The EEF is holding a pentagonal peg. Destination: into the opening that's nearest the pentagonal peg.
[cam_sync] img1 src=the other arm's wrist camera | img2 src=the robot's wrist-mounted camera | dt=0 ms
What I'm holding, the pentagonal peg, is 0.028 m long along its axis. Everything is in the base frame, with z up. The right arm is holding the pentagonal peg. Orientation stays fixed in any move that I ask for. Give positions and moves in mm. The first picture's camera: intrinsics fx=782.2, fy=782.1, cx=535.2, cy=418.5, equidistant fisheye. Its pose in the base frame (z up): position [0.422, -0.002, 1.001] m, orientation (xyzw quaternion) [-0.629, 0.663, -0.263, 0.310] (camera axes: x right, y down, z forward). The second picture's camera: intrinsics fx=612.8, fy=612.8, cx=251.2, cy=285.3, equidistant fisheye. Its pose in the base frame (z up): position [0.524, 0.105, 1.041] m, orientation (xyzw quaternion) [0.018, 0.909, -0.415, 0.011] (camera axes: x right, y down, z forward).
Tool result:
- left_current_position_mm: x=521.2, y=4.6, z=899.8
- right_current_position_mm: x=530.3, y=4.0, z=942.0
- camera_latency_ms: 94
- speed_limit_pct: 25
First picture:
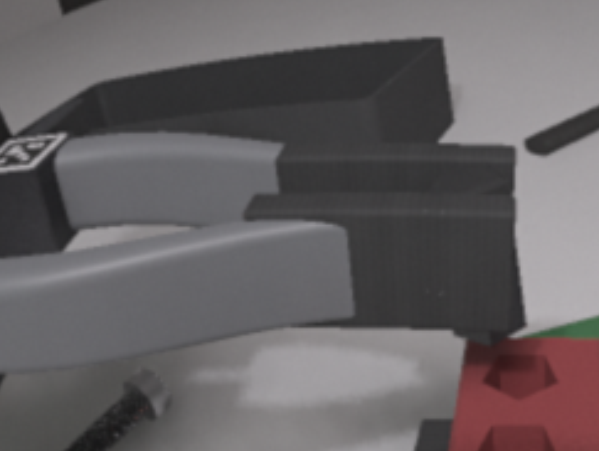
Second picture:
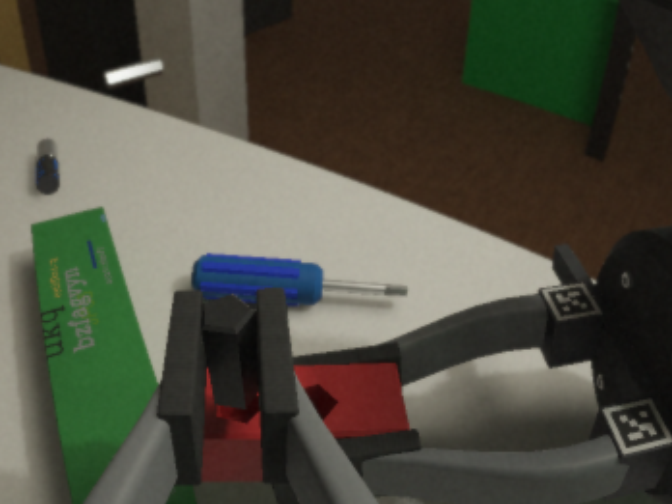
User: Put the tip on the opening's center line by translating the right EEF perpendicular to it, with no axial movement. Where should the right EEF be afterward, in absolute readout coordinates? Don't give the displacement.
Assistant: x=530.0, y=-0.8, z=941.7
